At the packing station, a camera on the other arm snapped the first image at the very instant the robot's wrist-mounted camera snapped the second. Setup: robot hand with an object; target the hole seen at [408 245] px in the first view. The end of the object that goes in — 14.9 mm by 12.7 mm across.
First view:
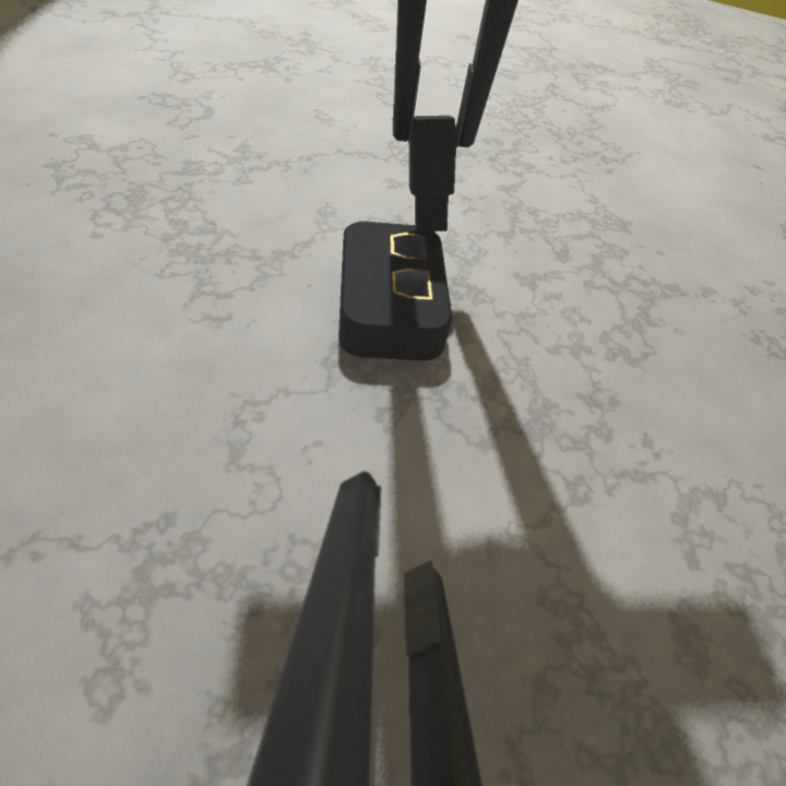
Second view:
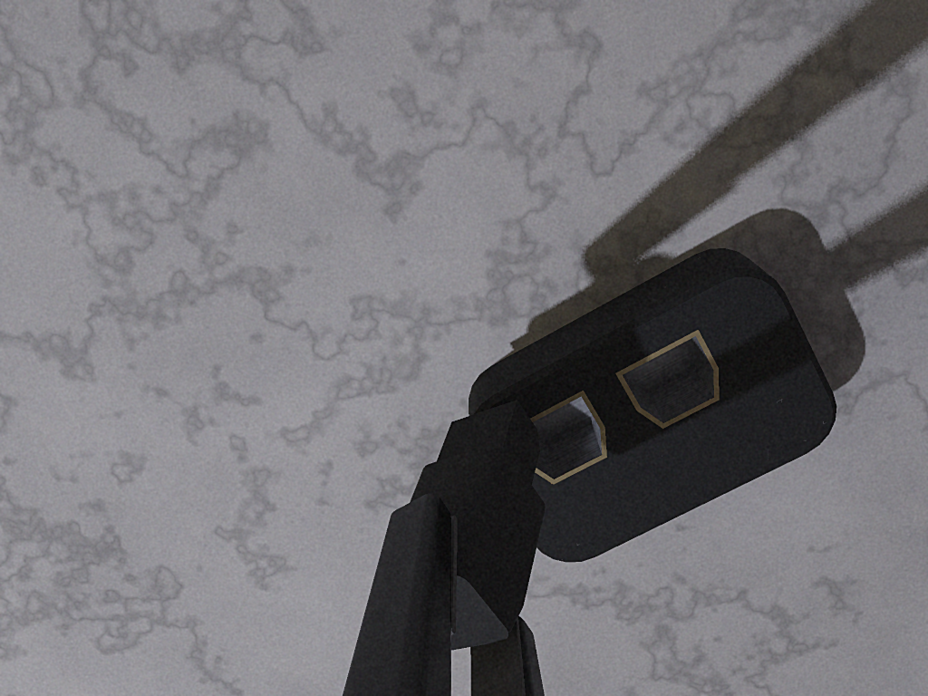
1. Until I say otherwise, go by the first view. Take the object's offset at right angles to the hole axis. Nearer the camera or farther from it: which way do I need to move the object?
Nearer the camera.
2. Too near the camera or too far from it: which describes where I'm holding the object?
Too far from it.
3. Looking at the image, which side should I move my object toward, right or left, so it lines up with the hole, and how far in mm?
Left, 8 mm
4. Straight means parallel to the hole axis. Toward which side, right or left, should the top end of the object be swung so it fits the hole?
right
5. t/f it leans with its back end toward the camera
false
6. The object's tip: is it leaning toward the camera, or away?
toward
